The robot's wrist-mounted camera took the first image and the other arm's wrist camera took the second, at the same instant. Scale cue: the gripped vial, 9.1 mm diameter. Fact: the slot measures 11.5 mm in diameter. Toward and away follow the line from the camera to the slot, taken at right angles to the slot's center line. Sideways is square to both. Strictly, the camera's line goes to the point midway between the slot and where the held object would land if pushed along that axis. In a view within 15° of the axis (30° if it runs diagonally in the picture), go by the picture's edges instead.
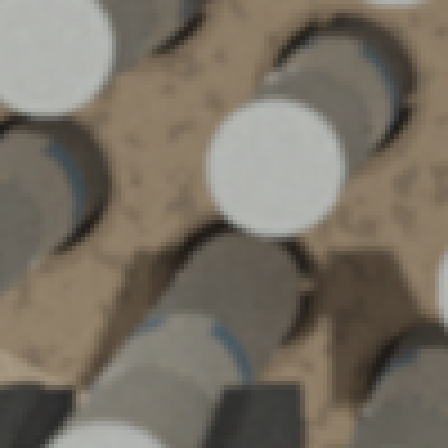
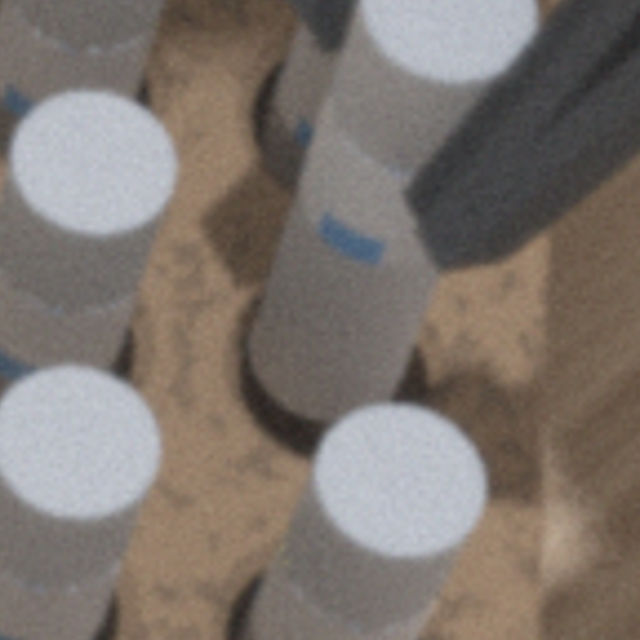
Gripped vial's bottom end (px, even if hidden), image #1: (243, 287)
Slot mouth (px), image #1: (235, 293)
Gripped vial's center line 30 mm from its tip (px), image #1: (141, 444)
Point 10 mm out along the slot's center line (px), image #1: (199, 339)
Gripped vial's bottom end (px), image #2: (323, 360)
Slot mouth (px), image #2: (337, 370)
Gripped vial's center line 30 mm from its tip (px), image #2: (419, 91)
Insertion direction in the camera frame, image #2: [-0.04, 0.46, 0.89]
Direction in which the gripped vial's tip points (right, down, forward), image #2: [-0.02, 0.49, 0.87]
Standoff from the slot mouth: 0.3 mm
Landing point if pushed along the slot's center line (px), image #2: (323, 362)
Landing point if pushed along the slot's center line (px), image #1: (244, 286)
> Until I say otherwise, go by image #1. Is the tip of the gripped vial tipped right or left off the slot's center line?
Left
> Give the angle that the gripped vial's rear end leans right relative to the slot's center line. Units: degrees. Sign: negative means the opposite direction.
2
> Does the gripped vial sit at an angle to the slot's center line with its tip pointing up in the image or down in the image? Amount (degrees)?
0 deg
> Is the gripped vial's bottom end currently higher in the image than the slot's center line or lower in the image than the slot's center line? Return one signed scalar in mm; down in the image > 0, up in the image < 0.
-0.6
